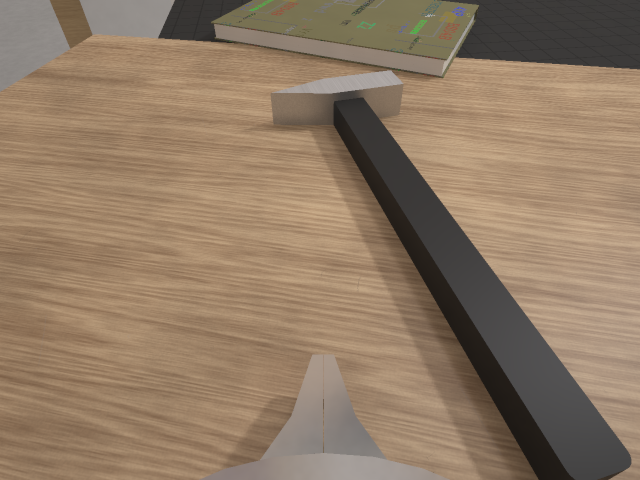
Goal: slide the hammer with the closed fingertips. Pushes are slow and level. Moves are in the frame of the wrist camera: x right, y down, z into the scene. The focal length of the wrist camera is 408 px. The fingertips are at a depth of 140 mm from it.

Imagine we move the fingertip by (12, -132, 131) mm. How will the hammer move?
It slides along with almost no turn.

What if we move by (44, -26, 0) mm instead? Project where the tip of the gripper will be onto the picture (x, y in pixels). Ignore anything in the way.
(451, 288)
